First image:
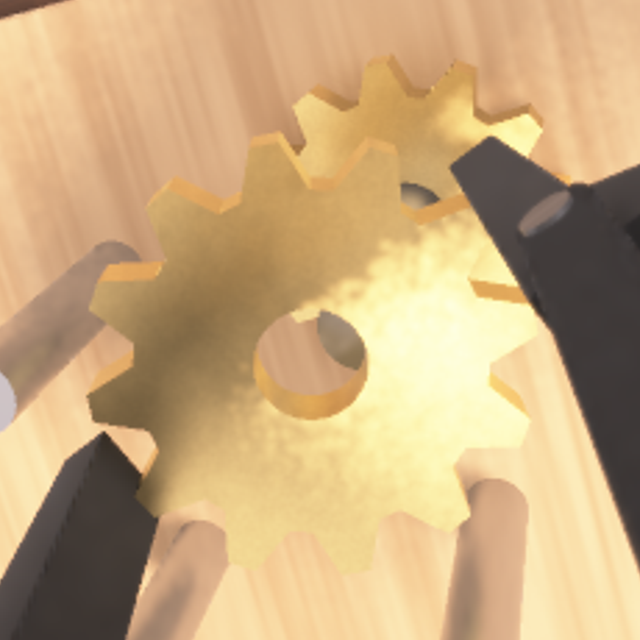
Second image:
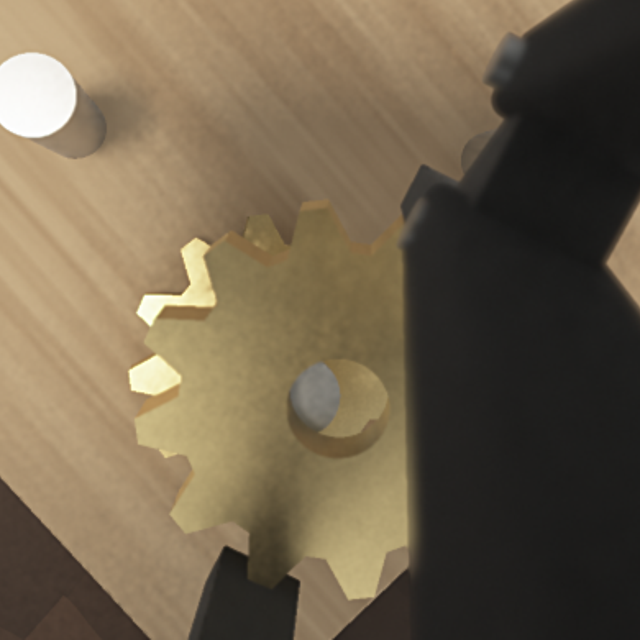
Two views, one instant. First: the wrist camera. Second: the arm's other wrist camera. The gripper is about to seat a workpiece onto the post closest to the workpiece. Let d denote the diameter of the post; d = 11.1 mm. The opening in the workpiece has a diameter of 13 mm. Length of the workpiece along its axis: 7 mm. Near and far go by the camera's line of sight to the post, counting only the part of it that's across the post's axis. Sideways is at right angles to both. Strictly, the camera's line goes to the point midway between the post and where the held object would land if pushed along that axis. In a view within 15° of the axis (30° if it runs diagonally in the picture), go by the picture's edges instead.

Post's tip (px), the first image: [361, 328]
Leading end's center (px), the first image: [311, 342]
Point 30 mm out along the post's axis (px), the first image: [307, 451]
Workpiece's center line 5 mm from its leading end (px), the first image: [311, 357]
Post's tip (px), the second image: [300, 397]
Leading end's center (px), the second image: [339, 390]
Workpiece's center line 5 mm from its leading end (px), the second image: [338, 403]
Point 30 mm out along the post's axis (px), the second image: [327, 442]
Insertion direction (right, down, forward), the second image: [-0.16, 0.03, 0.99]
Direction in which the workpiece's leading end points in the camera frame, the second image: [0.00, -0.14, 0.99]
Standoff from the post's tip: 5.9 mm
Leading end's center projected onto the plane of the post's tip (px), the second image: [333, 383]
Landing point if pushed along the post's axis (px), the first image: [322, 322]
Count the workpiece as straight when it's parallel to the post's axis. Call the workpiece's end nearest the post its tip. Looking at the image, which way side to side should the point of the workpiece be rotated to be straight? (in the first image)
Right
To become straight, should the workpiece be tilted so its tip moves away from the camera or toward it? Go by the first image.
It should be tilted so its tip moves toward the camera.
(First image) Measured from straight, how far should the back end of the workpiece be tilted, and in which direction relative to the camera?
10°, away from the camera
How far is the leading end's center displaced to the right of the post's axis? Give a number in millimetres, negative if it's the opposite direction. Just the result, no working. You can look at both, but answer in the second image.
4.6
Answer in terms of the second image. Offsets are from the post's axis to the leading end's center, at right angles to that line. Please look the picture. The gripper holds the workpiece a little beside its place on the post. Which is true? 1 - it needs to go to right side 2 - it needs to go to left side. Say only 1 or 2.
2
